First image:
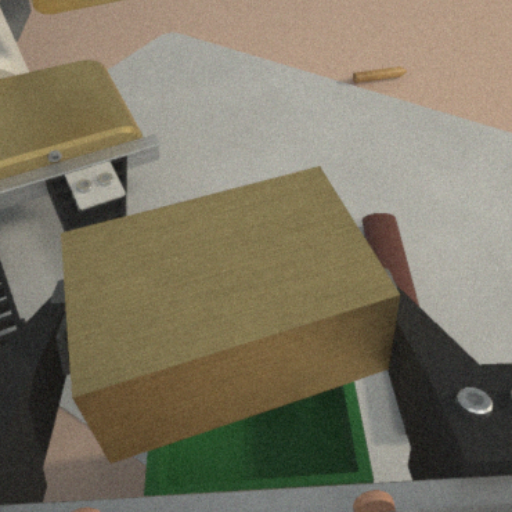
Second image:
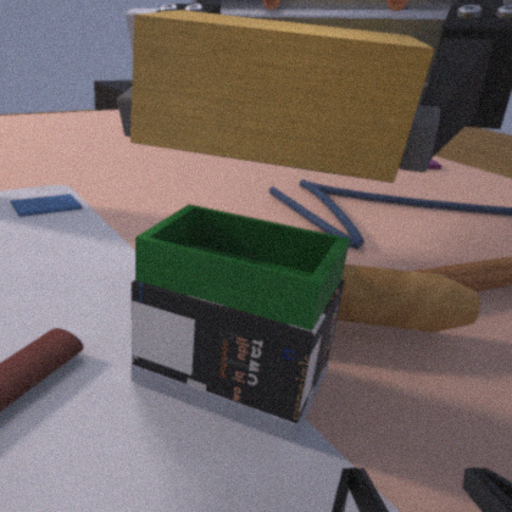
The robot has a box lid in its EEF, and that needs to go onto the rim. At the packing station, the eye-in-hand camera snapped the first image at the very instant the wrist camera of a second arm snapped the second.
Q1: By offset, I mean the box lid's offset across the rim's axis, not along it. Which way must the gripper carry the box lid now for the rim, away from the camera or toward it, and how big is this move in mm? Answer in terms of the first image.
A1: Toward the camera, 4.9 mm.
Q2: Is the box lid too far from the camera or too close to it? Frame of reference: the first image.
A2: Too far from the camera, by 4.9 mm.
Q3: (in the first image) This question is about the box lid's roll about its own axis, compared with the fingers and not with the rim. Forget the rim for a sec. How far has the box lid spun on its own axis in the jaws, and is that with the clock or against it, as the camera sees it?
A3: 14 degrees against the clock
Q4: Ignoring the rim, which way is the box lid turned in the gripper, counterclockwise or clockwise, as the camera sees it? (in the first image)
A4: It's turned counterclockwise in the gripper.
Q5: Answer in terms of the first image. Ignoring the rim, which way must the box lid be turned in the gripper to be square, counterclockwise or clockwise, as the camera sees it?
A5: It must be turned clockwise in the gripper.
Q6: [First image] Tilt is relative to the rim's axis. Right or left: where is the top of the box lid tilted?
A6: left
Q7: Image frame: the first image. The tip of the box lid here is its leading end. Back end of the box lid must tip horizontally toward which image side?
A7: Right
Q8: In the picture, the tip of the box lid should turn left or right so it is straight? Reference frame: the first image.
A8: left
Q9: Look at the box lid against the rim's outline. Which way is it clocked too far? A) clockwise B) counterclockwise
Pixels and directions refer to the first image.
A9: B
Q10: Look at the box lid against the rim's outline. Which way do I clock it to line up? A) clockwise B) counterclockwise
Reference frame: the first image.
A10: A
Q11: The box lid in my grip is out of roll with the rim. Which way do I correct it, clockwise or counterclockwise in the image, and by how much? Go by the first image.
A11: Clockwise, by 14°.
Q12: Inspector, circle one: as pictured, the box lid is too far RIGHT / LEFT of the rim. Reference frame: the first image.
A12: Left
